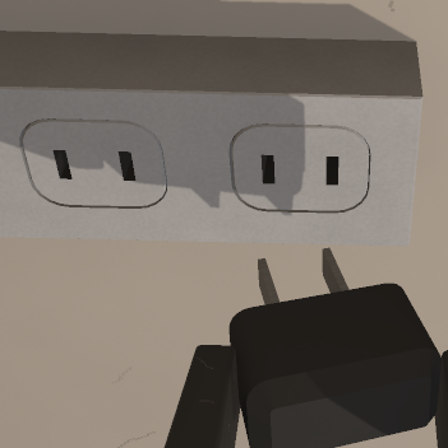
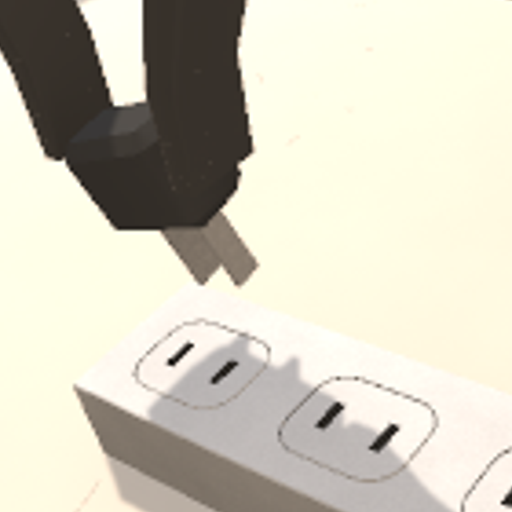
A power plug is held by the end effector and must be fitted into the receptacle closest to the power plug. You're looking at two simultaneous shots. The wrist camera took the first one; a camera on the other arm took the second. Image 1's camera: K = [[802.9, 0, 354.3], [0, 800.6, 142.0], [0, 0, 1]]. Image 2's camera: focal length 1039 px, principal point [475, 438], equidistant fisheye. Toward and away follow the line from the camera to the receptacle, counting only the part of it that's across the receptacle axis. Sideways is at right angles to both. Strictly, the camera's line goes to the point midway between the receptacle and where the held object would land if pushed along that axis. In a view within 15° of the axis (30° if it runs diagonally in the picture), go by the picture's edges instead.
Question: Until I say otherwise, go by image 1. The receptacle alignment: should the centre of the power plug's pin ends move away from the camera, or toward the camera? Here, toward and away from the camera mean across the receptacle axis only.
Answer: Toward
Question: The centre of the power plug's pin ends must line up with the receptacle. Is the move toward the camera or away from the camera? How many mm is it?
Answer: Toward, 13.2 mm
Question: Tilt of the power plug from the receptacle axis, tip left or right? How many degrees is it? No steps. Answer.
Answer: Left, 16 deg
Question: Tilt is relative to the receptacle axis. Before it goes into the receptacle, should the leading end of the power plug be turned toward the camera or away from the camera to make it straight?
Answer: toward
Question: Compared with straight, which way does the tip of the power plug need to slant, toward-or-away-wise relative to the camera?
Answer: Toward the camera
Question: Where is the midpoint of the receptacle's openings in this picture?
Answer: [300, 170]
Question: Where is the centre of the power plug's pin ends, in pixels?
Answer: [294, 265]
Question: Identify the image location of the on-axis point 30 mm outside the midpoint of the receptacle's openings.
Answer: [289, 280]
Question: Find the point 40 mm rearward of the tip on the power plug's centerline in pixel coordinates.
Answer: [351, 415]
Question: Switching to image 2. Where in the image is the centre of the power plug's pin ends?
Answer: [229, 276]
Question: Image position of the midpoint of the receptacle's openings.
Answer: [201, 362]
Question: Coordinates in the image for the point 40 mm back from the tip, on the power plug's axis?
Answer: [119, 122]
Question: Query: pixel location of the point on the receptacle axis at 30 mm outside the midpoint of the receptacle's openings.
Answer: [161, 245]
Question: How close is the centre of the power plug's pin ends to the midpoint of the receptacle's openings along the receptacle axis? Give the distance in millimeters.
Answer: 13.4 mm
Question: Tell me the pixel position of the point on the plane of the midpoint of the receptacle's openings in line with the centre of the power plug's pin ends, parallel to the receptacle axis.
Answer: [244, 325]
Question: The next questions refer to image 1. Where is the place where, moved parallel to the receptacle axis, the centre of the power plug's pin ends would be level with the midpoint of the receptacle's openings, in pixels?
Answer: [298, 219]
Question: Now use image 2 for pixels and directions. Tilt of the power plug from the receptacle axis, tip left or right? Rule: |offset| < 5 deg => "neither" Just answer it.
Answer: Right
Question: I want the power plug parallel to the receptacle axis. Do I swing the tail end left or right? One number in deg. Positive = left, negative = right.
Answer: -17
